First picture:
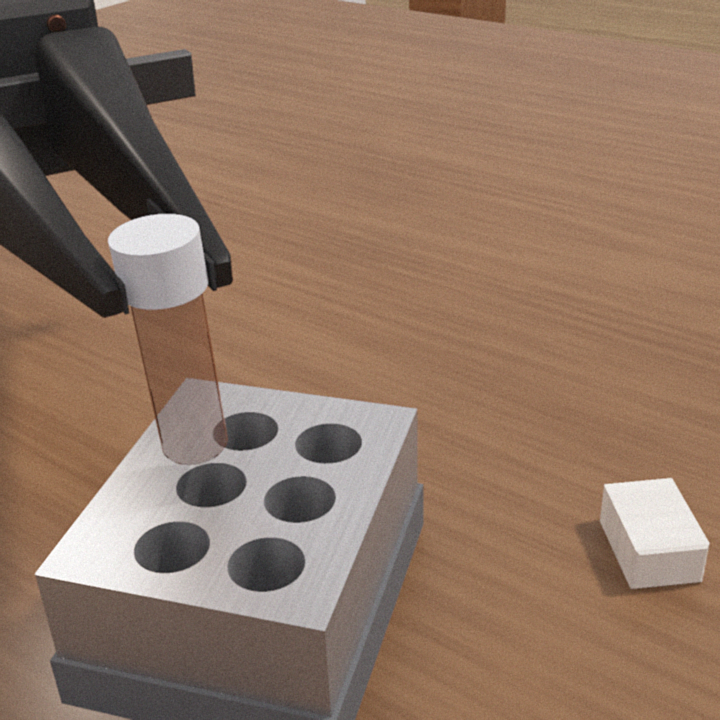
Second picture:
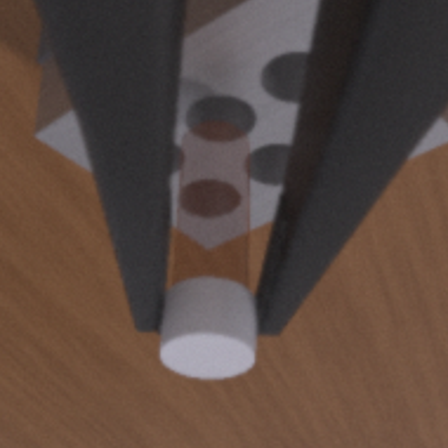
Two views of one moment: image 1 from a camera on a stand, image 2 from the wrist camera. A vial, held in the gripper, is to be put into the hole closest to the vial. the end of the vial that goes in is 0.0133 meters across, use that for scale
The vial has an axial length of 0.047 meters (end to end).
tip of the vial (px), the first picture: (195, 446)
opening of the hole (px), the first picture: (211, 484)
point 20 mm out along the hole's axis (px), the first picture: (200, 403)
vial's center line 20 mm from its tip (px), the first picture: (179, 363)
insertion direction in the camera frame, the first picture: [0.04, 0.85, 0.53]
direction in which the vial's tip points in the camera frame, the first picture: [0.07, 0.84, 0.54]
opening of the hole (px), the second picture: (220, 119)
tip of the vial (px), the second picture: (216, 141)
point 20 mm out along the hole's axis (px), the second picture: (222, 197)
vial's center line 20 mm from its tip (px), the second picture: (213, 224)
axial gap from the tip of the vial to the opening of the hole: 8.4 mm
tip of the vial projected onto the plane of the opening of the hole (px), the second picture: (215, 109)
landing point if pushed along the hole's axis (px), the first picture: (200, 479)

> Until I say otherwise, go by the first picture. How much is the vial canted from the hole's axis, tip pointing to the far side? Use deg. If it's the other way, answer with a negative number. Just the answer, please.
+0.6

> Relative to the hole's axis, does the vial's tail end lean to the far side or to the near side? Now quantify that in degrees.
0.6° to the near side

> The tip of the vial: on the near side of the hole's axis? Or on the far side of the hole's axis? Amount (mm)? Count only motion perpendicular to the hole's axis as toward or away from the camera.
2.3 mm to the far side

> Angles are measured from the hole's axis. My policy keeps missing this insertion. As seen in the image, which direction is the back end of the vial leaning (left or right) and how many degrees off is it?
Left, 2.2 degrees

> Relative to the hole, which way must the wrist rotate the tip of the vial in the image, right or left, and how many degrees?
Left, 2.2 degrees

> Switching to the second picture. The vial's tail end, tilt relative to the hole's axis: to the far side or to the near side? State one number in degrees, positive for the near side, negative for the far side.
+0.3
